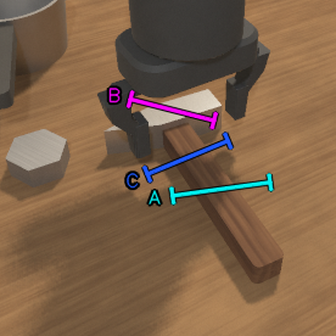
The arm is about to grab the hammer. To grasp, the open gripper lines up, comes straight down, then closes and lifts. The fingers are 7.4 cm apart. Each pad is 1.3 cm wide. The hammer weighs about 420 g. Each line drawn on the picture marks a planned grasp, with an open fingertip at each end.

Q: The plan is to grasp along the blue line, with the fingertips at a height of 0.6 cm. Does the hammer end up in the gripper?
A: Yes
